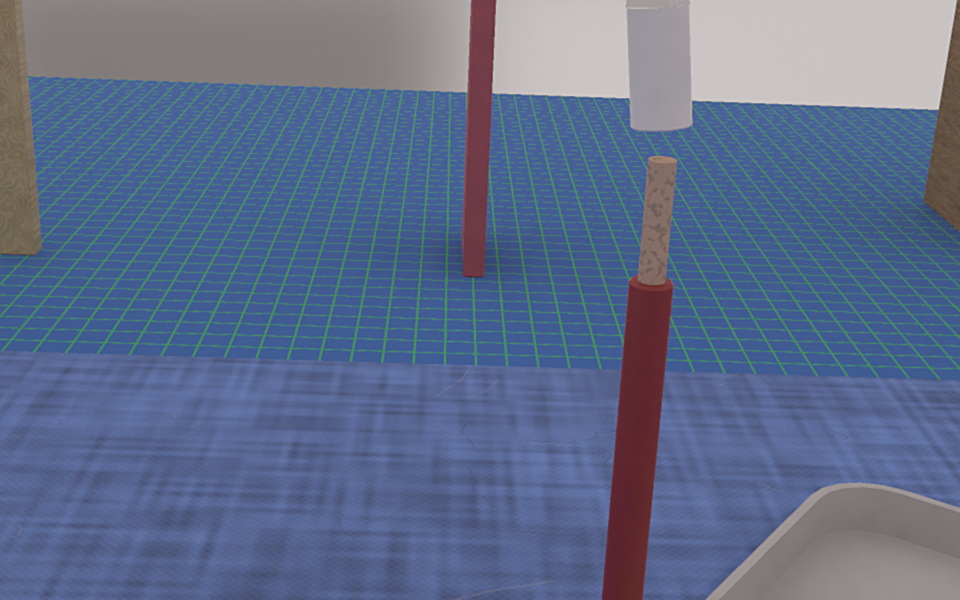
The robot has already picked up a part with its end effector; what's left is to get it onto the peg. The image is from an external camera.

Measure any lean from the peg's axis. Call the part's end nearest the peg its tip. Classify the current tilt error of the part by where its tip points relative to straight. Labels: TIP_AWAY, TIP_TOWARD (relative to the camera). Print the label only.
TIP_TOWARD
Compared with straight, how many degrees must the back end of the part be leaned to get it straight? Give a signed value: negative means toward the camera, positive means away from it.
-3.1°
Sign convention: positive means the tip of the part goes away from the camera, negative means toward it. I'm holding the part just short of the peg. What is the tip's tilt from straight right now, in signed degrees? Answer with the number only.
-3.1
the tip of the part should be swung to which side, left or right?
left
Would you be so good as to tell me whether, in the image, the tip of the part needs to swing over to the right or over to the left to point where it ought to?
It needs to swing 6.9° over to the left.
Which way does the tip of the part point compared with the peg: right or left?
Right
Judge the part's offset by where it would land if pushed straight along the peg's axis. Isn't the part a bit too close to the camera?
Yes
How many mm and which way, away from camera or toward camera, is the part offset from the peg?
5.2 mm toward the camera.
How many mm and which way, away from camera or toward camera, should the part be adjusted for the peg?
5.2 mm away from the camera.
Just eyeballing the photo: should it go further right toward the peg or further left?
It should go further right.
